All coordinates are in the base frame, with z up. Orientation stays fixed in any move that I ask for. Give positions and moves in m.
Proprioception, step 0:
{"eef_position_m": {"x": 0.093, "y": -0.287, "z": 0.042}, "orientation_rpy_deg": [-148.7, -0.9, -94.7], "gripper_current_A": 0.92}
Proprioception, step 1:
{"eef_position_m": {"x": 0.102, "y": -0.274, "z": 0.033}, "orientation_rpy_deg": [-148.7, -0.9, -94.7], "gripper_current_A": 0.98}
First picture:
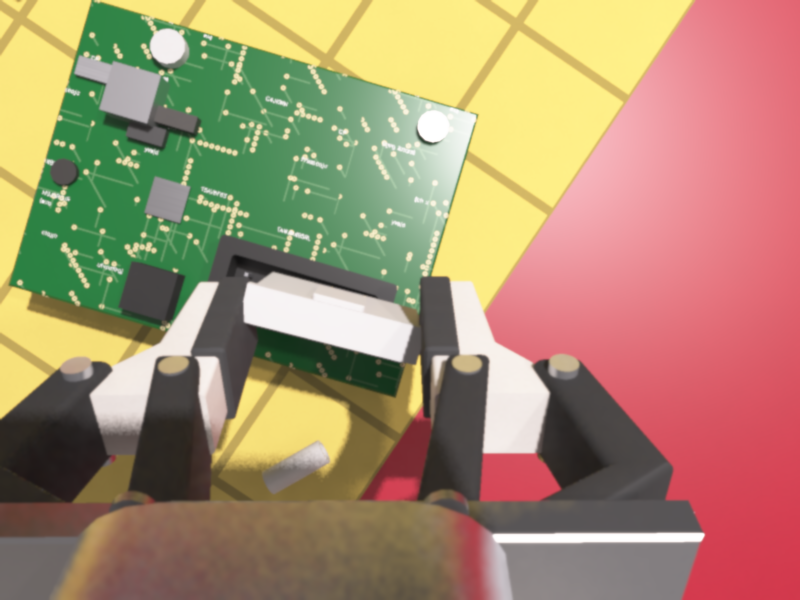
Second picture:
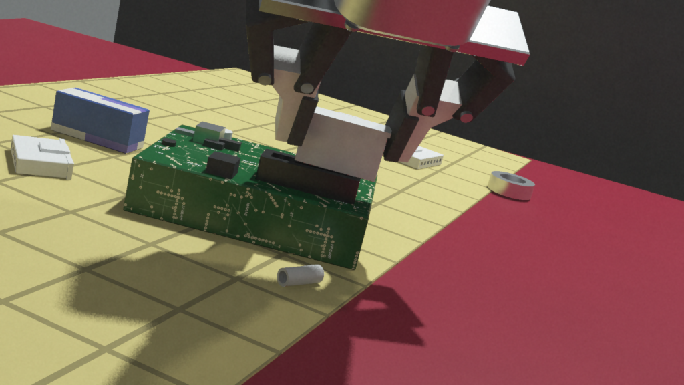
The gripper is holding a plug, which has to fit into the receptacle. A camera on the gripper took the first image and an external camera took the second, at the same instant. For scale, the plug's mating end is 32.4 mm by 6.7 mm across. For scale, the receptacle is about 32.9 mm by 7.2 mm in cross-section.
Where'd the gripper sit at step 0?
{"x": 0.093, "y": -0.287, "z": 0.042}

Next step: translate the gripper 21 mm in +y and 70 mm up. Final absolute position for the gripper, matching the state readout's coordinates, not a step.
{"x": 0.102, "y": -0.253, "z": 0.103}
